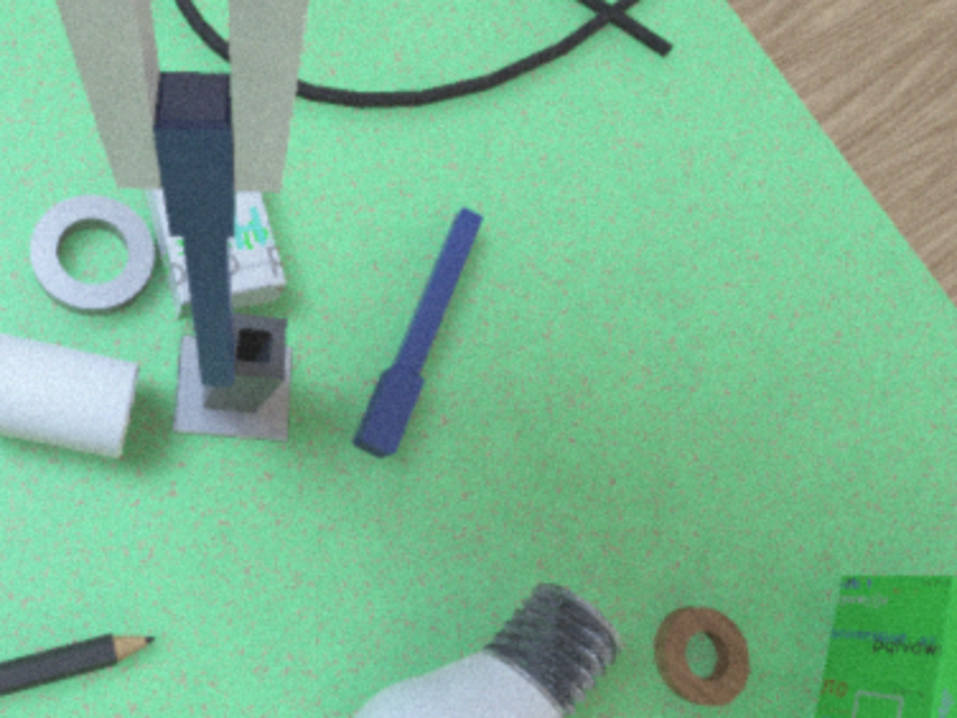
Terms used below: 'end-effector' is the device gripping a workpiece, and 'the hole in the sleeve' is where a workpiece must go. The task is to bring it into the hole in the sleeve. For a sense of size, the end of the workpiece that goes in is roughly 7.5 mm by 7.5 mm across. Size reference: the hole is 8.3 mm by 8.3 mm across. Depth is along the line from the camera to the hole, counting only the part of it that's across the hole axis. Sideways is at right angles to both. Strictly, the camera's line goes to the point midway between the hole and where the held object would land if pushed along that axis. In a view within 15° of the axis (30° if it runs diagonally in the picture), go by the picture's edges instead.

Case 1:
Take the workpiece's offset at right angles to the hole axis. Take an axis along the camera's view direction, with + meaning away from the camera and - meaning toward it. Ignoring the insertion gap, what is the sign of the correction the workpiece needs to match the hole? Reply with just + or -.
+
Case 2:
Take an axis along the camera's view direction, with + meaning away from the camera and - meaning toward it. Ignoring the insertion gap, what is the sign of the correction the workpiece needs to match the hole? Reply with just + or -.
+
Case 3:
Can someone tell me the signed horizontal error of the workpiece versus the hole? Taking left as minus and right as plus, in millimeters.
-4 mm
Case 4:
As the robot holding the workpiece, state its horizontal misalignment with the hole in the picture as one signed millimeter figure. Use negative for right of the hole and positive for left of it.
+4 mm
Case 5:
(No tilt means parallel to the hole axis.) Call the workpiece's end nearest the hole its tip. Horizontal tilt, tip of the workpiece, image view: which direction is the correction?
Left
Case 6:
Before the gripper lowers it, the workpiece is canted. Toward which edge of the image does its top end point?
Left
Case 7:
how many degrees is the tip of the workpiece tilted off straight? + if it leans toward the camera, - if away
+6°
